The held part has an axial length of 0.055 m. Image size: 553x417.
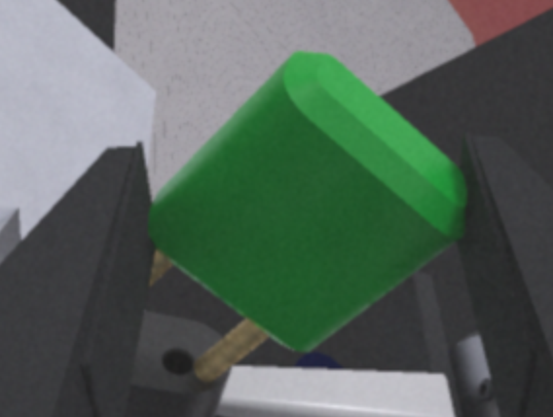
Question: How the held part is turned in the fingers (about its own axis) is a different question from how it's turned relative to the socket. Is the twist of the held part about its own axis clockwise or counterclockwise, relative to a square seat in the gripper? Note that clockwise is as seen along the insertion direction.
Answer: Clockwise
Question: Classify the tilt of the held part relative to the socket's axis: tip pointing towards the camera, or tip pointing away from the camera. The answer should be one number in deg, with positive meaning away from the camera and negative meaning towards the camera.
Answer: 1
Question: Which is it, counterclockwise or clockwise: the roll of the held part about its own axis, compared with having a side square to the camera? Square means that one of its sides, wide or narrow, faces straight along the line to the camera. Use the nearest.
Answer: Counterclockwise
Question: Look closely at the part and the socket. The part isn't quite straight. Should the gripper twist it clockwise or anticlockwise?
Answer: anticlockwise
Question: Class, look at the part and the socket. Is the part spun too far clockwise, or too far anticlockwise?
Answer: clockwise
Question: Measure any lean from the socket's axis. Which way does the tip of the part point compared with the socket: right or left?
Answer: Left
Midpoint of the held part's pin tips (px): (157, 339)
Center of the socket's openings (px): (121, 351)
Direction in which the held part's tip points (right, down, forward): [-0.66, 0.57, 0.50]
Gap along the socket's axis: 5 mm
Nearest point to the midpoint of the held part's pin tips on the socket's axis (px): (125, 332)
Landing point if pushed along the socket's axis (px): (152, 358)
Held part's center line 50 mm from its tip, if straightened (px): (228, 81)
